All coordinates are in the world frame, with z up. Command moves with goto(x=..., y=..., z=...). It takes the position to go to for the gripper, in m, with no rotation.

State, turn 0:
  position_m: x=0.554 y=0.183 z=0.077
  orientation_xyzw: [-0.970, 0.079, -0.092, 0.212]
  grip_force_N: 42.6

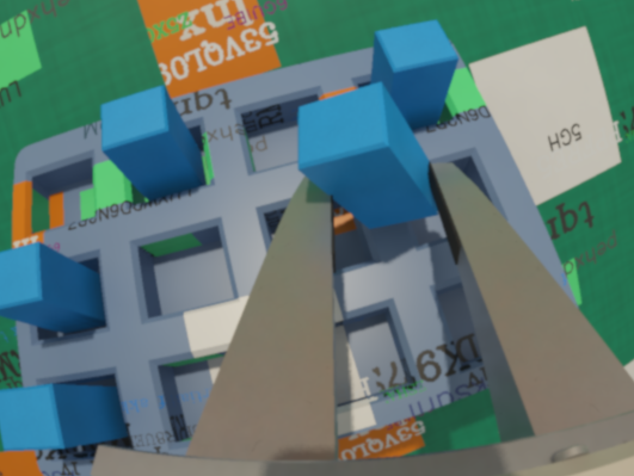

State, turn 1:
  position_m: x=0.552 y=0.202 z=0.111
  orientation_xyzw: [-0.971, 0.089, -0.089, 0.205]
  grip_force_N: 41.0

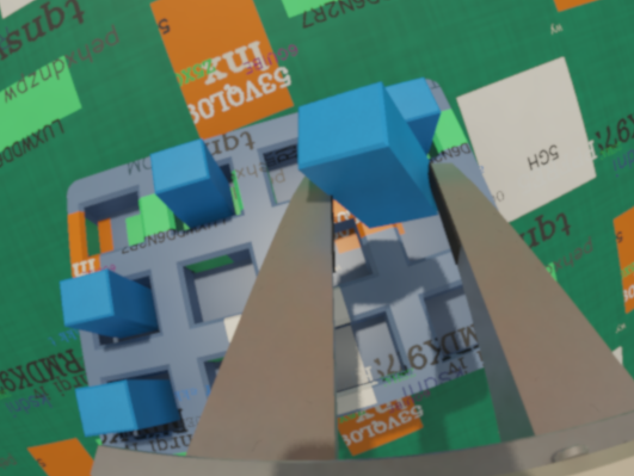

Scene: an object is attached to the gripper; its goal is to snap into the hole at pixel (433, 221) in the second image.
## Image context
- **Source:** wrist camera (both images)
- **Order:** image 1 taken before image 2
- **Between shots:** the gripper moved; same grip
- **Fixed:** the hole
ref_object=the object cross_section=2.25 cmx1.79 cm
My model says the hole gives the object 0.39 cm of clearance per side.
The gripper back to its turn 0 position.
goto(x=0.554, y=0.183, z=0.077)
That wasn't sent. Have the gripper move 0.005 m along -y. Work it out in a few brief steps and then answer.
Now at x=0.552 y=0.202 z=0.111
Move by x=0.000 y=-0.005 z=0.000
x: 0.552 + 0.000 = 0.552
y: 0.202 - 0.005 = 0.197
z: 0.111 + 0.000 = 0.111
Answer: goto(x=0.552, y=0.197, z=0.111)
